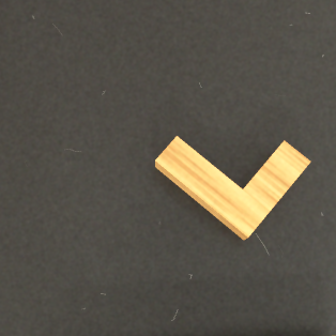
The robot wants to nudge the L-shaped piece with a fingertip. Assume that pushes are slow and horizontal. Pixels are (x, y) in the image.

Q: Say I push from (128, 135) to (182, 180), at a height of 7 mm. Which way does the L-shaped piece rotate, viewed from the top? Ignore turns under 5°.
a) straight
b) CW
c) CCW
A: c
